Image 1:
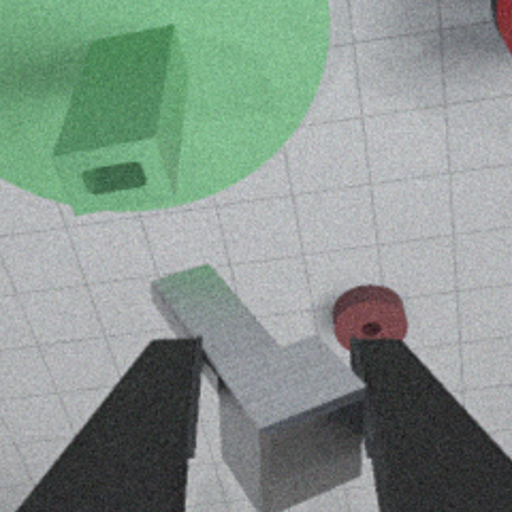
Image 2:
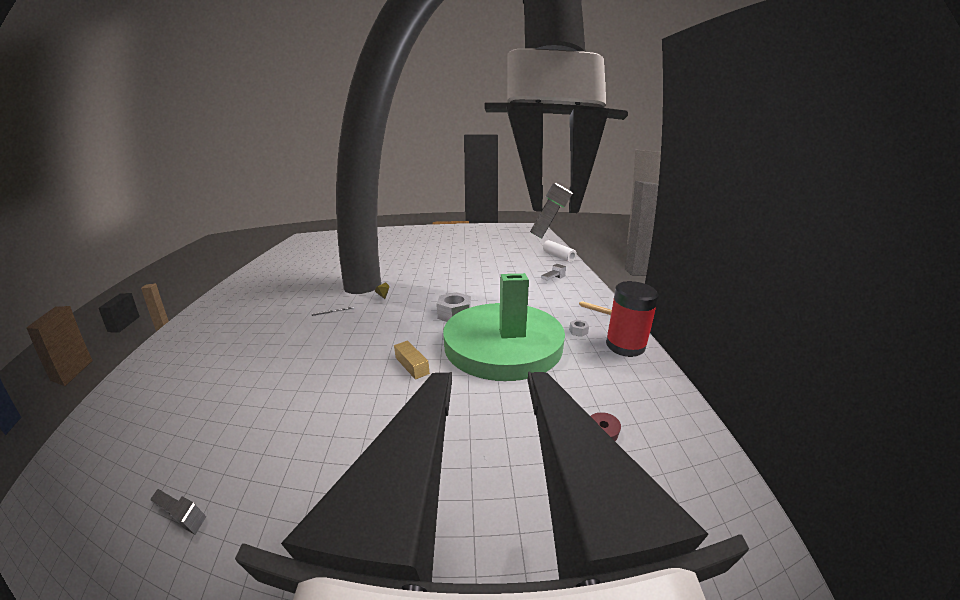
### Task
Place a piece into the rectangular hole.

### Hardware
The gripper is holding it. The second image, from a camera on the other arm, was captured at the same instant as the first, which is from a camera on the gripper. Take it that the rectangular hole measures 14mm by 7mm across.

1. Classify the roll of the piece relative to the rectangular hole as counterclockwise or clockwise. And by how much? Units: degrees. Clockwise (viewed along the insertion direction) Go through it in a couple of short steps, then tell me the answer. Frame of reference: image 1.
Across its tip, its midline runs from (150, 292) to (211, 273)
Matched to the rectangular hole, that would run from (151, 297) to (210, 268)
So it's rolled about 12° clockwise
=> Clockwise, 12°
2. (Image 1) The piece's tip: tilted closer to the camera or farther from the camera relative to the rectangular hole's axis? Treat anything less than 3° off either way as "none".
Farther
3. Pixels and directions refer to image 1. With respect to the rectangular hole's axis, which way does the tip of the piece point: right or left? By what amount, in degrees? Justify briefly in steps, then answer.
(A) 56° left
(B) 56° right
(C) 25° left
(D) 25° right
Tip at (181, 282)
30 mm back along its center line: (256, 378)
If it were straight, that would be at (169, 409)
The difference has a component of 80.9 px right
At about 6.29 px/mm, that's 80.9 / 6.29 = 12.9 mm
Its tail end leans asin(12.9 / 30) = 25° that way, so its tip points left
=> C
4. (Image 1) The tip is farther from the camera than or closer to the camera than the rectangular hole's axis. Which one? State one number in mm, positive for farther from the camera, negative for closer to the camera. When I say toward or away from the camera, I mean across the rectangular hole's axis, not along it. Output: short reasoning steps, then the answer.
Image 1: tip at (181, 282), rectangular hole at (114, 179)
Image 2: tip at (535, 235), rectangular hole at (514, 276)
Let g be the gap along the axis, d the offset away from image 1's camera, and s the offset to the right in image 1
s ≈ 16.8 mm
In image 1 it looks 16.1 mm out along the axis: 0.58 g + 0.81 d - 0.06 s = 16.1
In image 2 it looks 37.4 mm out along the axis: 0.93 g - 0.35 d - 0.08 s = 37.4
Solving: g = 39.1 mm, d = -6.9 mm
=> -6.9
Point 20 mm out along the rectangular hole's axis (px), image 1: (101, 234)
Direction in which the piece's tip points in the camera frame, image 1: [-0.46, -0.39, 0.80]
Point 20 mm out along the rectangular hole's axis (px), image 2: (515, 255)
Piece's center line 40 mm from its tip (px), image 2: (557, 196)
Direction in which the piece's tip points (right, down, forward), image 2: [-0.46, 0.82, 0.34]
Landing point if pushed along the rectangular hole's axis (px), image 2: (533, 276)
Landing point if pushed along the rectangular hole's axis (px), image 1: (192, 166)
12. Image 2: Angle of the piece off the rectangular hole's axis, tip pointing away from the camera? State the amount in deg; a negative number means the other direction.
-7
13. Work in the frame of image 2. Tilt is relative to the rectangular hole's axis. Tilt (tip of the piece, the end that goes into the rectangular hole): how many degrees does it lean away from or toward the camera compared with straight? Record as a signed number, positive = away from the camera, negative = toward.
-7°
